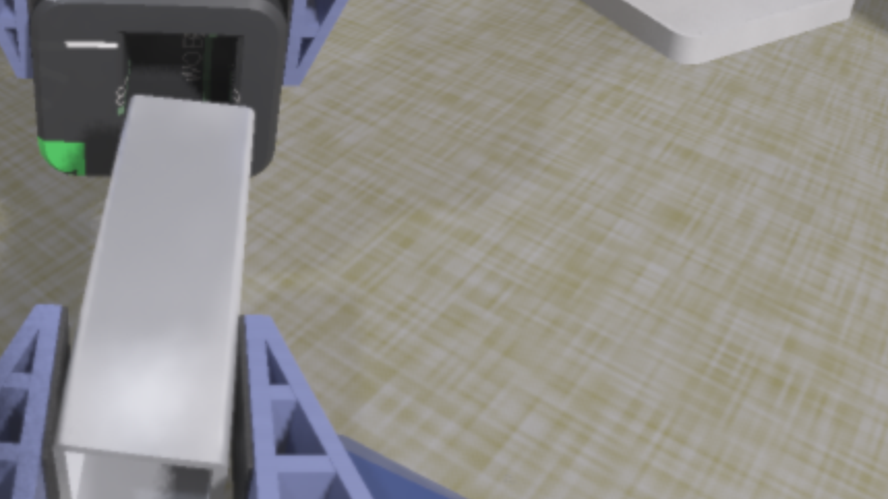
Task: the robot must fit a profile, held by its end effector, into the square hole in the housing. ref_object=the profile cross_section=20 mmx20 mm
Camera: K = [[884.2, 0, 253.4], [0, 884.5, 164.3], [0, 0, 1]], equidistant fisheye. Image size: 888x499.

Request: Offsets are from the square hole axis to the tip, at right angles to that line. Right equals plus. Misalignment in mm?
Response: 2.0 mm

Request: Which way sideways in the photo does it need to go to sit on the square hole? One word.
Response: left

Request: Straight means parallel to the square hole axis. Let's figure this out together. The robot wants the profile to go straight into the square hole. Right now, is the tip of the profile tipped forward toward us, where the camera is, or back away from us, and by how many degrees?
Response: Forward toward us, 6.8 degrees.

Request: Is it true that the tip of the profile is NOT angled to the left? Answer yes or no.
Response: yes

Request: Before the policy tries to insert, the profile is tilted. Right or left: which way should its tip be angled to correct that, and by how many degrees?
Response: Left, 5.3 degrees
